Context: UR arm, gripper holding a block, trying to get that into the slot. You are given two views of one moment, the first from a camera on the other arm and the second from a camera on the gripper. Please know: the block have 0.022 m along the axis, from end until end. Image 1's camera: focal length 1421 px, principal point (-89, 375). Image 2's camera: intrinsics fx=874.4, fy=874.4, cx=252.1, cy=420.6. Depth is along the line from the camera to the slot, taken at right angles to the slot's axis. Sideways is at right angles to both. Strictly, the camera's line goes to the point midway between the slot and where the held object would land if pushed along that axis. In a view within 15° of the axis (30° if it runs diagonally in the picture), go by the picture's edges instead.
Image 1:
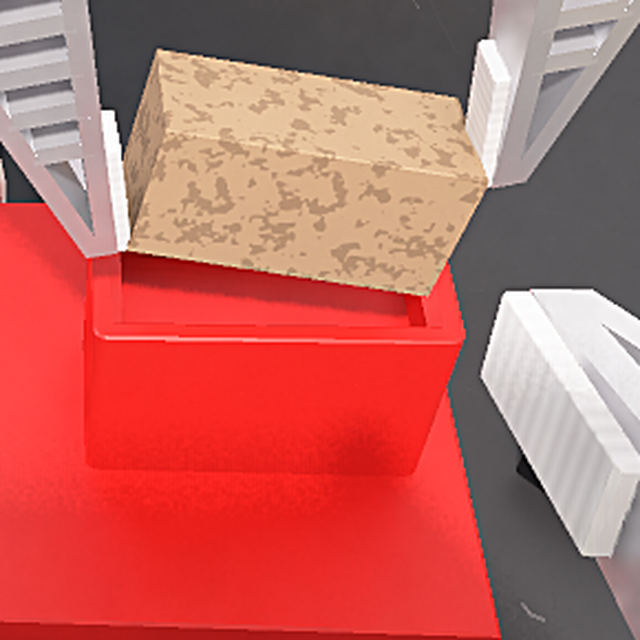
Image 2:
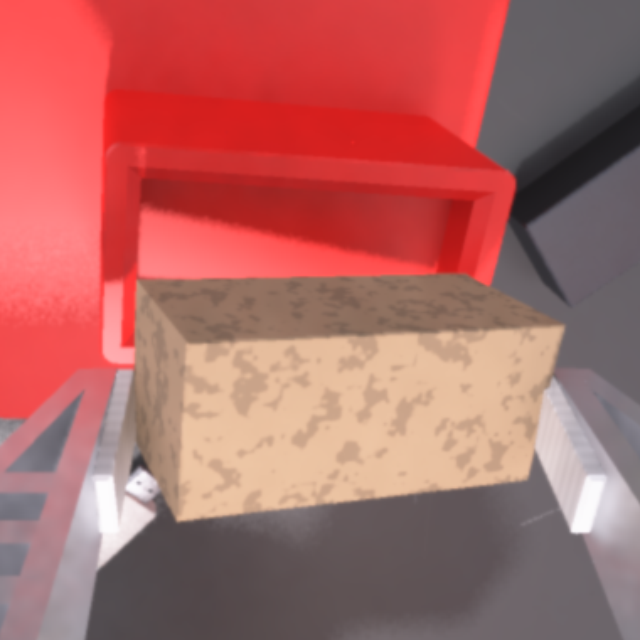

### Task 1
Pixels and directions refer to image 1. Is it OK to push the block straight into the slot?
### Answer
Not yet. Tilt the block's back end 10° to the left and 8° toward the viewer, pivoting on its leading end. Shift the block 1.0 mm to the right and 6.5 mm away from the viewer. Then slide it straight in.

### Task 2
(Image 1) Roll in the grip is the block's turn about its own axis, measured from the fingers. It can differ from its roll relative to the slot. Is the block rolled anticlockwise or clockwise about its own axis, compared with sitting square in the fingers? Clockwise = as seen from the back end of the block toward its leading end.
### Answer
clockwise

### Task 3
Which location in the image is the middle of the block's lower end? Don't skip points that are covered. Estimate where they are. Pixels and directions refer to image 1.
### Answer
(269, 230)

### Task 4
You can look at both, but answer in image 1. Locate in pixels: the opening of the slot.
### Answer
(269, 265)

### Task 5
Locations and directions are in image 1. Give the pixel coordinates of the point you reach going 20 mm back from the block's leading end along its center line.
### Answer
(313, 126)

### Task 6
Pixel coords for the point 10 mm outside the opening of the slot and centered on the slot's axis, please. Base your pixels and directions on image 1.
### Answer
(277, 222)

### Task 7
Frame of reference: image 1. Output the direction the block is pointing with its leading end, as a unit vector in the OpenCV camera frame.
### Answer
[-0.14, 0.70, 0.70]

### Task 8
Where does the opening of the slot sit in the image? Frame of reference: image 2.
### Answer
(305, 271)

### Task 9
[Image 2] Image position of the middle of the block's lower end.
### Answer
(302, 351)

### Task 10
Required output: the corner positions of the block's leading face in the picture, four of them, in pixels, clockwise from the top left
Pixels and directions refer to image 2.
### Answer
(135, 278), (463, 272), (437, 409), (131, 434)

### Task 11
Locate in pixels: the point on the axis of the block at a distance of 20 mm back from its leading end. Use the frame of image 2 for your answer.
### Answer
(369, 411)

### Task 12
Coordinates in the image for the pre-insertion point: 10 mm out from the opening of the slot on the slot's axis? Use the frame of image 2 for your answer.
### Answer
(319, 298)

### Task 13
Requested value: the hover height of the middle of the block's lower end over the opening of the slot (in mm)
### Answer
14.2 mm

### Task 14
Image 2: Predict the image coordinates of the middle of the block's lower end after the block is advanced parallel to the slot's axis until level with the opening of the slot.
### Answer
(284, 308)

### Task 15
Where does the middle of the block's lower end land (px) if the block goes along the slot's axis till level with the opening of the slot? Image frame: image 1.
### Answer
(257, 292)
